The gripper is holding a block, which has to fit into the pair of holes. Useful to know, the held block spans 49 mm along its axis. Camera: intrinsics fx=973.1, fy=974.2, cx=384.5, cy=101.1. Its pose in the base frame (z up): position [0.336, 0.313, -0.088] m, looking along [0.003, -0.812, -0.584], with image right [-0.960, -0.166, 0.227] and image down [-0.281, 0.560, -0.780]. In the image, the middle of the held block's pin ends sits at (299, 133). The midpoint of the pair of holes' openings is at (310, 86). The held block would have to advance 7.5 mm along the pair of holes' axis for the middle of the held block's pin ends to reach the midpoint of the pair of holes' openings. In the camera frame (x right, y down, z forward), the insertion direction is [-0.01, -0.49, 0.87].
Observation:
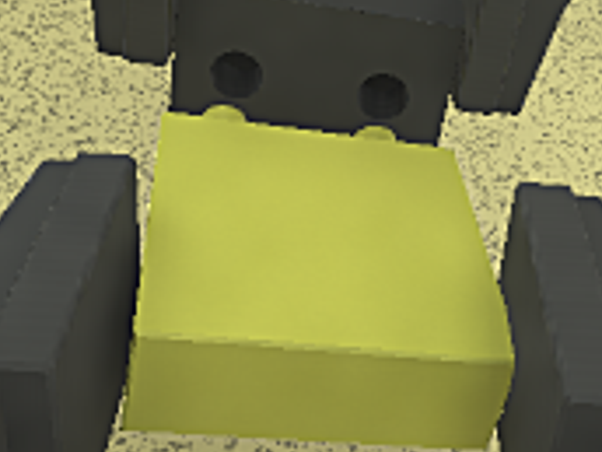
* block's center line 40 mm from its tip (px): (317, 334)
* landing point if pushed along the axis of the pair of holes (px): (302, 108)
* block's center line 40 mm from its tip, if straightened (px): (274, 327)
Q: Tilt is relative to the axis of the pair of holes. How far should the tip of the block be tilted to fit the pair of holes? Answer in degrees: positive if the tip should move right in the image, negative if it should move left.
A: +7°
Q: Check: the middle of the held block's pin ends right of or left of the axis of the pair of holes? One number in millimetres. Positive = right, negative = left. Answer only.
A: -1
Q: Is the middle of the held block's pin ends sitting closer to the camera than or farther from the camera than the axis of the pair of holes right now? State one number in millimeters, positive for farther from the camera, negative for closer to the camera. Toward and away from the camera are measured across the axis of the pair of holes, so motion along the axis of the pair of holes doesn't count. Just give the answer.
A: 4
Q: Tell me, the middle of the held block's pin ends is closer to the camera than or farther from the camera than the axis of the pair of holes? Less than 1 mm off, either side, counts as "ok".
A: farther
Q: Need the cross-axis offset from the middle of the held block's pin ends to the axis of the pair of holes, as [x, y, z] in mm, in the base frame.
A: [-0.3, -0.6, 3.8]
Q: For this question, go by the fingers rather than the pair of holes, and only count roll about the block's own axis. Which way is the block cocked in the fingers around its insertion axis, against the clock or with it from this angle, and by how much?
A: With the clock, 8°
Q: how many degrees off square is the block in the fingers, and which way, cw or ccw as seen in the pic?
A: 8° cw
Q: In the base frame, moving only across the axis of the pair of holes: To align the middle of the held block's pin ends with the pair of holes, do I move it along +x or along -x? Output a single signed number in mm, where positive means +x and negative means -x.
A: 0
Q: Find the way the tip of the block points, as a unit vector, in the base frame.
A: [0.27, -0.96, -0.12]
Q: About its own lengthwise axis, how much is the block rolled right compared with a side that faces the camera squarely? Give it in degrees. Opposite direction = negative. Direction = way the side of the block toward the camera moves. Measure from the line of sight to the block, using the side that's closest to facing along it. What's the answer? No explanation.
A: 15
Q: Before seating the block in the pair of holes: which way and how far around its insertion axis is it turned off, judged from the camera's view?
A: clockwise 3°
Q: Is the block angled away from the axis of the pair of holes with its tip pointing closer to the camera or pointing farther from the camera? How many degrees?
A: closer, 1 degree
